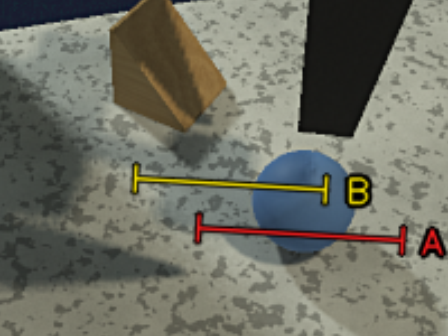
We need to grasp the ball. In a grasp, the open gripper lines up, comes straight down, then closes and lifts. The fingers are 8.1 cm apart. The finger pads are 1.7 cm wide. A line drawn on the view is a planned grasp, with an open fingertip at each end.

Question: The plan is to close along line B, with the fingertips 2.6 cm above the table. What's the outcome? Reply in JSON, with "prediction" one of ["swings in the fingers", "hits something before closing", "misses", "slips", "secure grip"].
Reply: {"prediction": "hits something before closing"}
